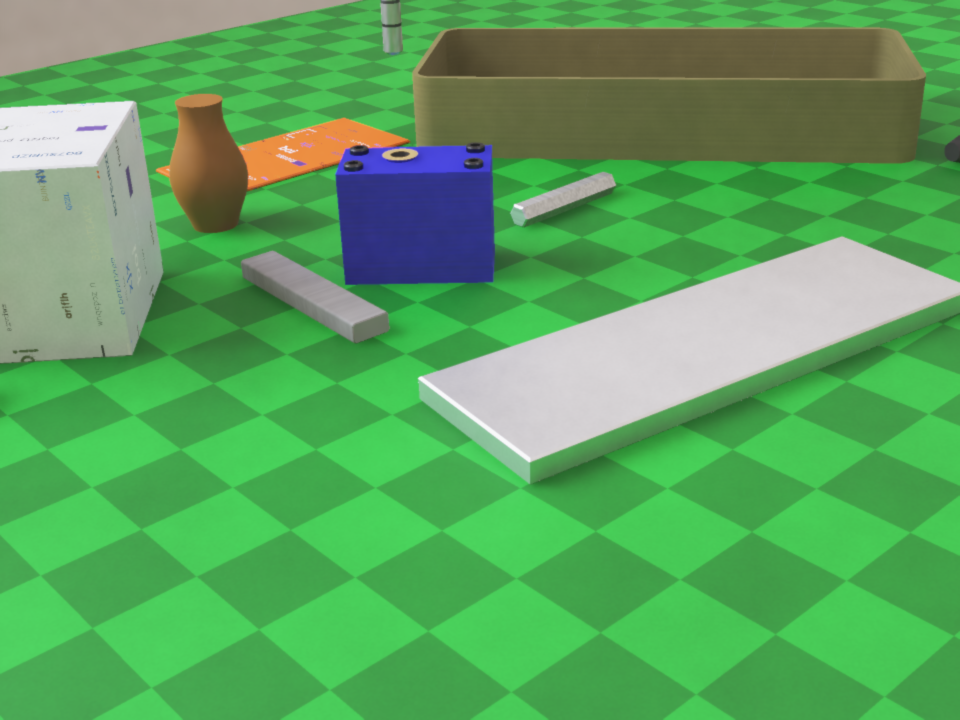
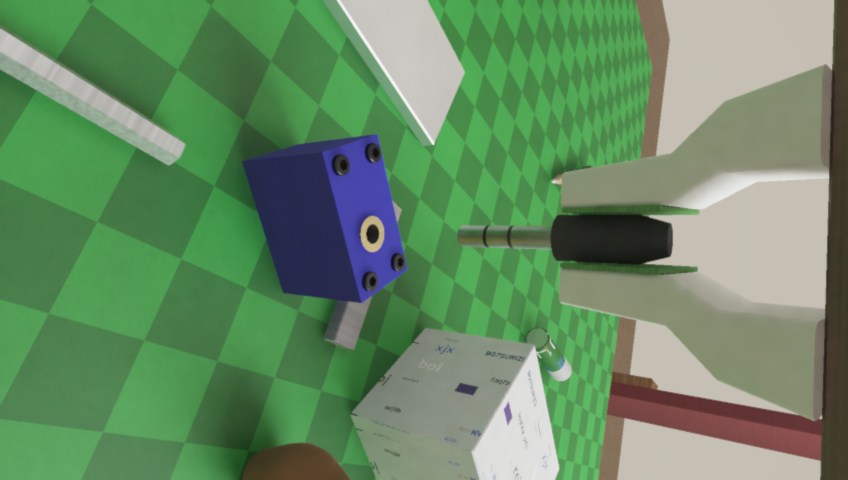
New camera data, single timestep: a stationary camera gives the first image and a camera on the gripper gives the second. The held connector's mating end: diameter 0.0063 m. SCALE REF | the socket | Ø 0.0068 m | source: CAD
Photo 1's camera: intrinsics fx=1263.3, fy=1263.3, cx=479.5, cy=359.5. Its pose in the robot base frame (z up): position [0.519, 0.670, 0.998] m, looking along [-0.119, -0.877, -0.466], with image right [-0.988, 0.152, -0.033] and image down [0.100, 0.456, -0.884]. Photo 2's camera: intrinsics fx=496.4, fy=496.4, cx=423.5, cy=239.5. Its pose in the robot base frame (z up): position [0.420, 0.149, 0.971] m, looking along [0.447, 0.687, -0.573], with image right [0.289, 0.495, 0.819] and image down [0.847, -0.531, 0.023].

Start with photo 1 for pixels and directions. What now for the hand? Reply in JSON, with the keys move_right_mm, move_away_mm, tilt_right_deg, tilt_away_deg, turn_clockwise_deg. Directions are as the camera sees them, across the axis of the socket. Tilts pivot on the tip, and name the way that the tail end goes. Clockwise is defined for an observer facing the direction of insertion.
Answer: {"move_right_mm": 0.0, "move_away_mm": 0.0, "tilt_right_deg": 0, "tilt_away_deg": 0, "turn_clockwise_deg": 0}
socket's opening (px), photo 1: (400, 154)
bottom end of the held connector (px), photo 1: (393, 53)
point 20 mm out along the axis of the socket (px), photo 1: (396, 96)
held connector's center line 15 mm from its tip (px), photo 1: (390, 6)
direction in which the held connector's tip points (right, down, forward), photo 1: [0.03, 0.88, 0.47]
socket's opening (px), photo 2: (372, 234)
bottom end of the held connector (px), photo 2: (460, 235)
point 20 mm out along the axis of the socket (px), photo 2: (420, 235)
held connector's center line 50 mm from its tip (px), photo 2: (640, 239)
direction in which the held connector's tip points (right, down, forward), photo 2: [-0.82, -0.02, 0.57]
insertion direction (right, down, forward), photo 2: [-0.82, -0.02, 0.57]
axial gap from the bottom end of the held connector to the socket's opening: 34.6 mm
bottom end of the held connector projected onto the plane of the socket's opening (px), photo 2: (372, 233)
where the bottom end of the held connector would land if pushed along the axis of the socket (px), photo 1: (400, 154)
